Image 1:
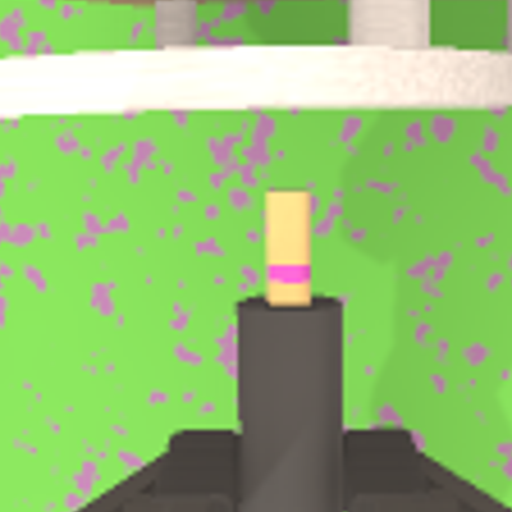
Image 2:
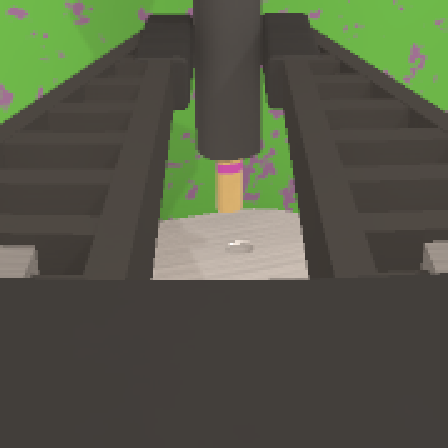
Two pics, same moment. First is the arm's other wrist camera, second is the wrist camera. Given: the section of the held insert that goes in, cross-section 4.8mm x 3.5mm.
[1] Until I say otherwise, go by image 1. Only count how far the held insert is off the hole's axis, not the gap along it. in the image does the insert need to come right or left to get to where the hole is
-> left
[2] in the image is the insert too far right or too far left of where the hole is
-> too far right
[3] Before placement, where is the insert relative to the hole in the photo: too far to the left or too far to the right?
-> It's too far to the right.
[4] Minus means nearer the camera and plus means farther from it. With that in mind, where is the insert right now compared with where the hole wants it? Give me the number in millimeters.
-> -2.4 mm
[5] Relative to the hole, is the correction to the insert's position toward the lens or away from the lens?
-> Away from the lens
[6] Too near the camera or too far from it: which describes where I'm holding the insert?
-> Too near the camera.
